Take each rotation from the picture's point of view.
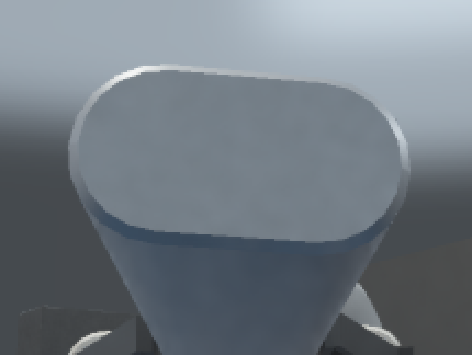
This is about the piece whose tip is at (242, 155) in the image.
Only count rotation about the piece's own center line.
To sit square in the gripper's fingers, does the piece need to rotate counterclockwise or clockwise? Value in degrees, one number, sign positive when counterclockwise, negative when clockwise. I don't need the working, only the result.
5
